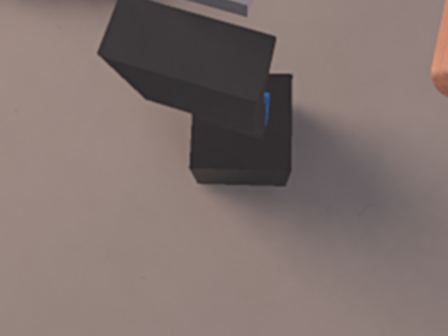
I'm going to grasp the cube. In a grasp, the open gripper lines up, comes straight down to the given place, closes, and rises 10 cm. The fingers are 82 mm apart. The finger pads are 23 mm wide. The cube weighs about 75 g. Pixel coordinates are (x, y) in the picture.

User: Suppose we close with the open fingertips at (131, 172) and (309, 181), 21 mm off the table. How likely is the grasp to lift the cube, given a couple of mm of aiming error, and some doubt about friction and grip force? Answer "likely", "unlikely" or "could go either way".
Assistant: likely
